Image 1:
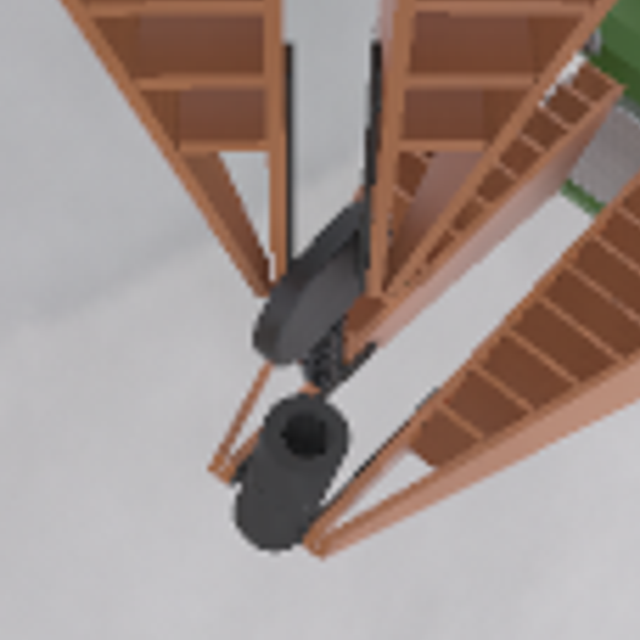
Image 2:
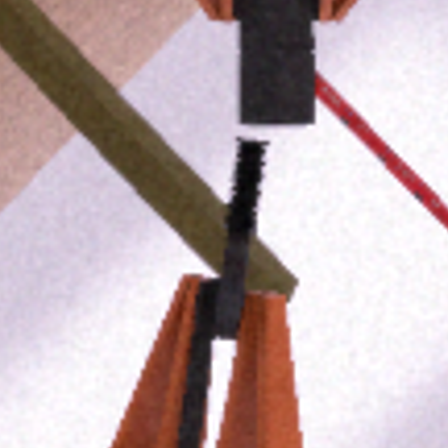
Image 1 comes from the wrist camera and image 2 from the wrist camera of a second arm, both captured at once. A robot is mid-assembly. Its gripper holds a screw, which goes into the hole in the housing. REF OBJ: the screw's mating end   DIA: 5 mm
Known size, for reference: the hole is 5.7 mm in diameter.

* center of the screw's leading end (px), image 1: (322, 369)
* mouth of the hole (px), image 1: (306, 434)
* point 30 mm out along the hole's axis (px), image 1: (362, 302)
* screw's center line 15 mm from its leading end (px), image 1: (324, 302)
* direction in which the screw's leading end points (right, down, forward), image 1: [-0.01, 0.43, 0.90]
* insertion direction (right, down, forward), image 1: [-0.19, 0.42, 0.89]
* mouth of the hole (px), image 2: (277, 122)
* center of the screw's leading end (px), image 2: (253, 139)
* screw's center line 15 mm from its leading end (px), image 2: (237, 253)
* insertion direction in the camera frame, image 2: [0.00, -0.99, 0.14]
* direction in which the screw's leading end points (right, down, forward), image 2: [0.14, -0.99, 0.03]
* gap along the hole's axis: 2.9 mm
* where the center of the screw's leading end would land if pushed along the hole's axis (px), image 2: (253, 116)
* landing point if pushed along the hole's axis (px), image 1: (317, 380)
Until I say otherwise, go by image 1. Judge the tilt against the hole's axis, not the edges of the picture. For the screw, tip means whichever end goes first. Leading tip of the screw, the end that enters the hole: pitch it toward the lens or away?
Toward the lens
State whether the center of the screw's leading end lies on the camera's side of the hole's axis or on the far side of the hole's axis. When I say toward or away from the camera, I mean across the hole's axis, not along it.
far side
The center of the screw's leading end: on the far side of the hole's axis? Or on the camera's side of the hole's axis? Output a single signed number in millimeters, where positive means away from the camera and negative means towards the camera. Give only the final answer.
7.1
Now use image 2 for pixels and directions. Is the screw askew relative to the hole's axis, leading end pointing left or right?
right
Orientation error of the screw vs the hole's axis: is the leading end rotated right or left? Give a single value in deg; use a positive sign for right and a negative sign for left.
8
